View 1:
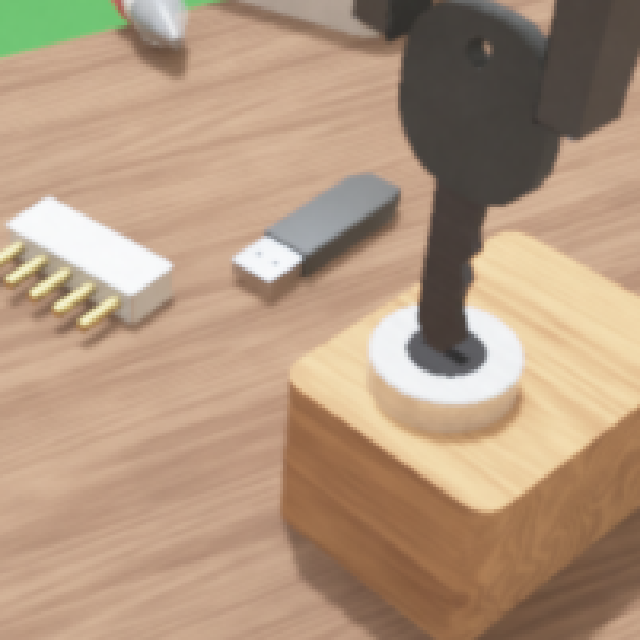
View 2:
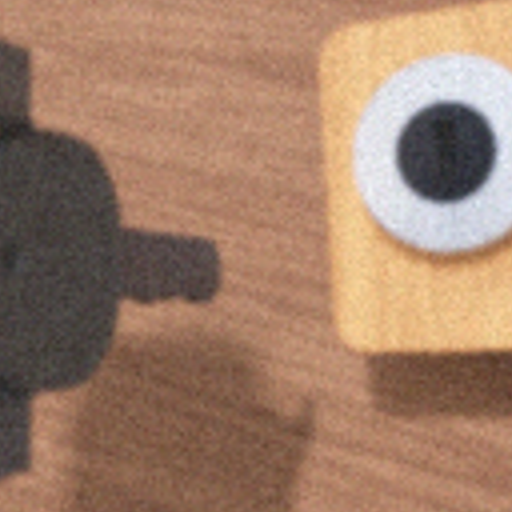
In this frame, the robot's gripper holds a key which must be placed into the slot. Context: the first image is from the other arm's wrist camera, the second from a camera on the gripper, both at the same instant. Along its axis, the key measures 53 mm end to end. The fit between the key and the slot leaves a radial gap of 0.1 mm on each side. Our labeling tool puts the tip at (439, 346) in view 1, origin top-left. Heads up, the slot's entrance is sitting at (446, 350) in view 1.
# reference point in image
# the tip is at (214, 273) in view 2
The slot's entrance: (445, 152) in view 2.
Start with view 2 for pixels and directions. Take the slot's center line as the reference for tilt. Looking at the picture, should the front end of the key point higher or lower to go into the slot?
higher

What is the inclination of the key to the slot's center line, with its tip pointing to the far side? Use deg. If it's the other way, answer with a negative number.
2

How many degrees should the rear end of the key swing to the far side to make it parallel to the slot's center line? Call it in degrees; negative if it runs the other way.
2

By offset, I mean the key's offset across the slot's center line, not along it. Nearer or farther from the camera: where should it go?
nearer

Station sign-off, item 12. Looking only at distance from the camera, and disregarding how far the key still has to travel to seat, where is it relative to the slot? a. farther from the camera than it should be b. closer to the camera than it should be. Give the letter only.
a
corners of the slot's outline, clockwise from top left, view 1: (422, 341), (432, 335), (470, 359), (460, 366)
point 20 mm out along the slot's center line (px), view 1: (462, 259)
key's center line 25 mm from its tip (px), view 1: (462, 203)
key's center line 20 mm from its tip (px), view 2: (141, 268)
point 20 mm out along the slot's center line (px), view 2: (400, 138)
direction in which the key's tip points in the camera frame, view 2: [0.46, 0.04, 0.89]
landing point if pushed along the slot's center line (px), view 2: (289, 271)
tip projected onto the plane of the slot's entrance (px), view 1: (419, 461)
